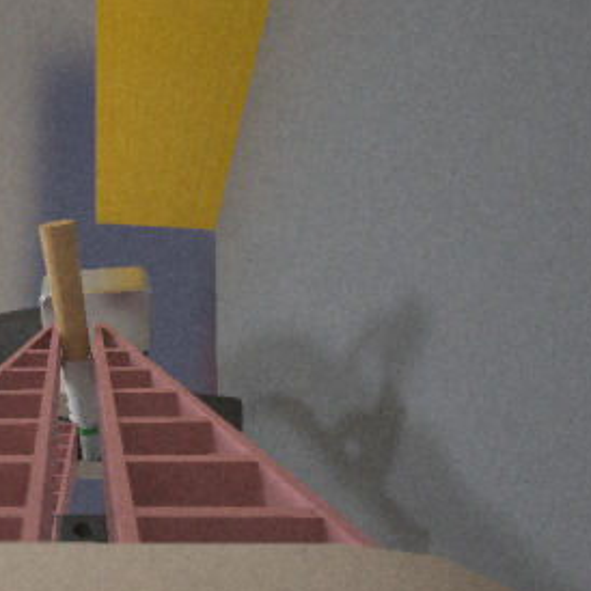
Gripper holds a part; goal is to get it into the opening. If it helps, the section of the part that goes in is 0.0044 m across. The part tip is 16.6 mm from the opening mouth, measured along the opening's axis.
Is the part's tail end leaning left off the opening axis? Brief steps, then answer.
Leading end at (92, 456)
50 mm back along its center line: (60, 246)
If it were straight, that would be at (91, 244)
The difference has a component of 31.7 px left
At about 4.96 px/mm, that's 31.7 / 4.96 = 6.4 mm
Its tail end leans asin(6.4 / 50) = 7° that way, so its leading end points right
=> Yes
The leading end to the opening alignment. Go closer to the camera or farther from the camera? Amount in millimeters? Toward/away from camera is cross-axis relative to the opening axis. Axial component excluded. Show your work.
Leading end at (92, 456), opening at (83, 529)
Gap along the axis ≈ 16.6 mm
Pushed straight in, it lands at (92, 513)
Its miss has a component of 16.3 px farther from the camera
Scale that way ≈ 2.8 px/mm
Offset = 16.3 / 2.8 = 5.8 mm
=> Closer, 5.8 mm
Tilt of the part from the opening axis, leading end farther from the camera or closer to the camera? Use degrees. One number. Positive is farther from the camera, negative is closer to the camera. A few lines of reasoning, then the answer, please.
If it were straight, the part would be seen about 56° from end-on
It's seen about 57° from end-on
Its tail end leans 57 - 56 = 1° farther from the camera, so its leading end points closer to the camera
=> -1
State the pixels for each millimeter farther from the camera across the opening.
2.9
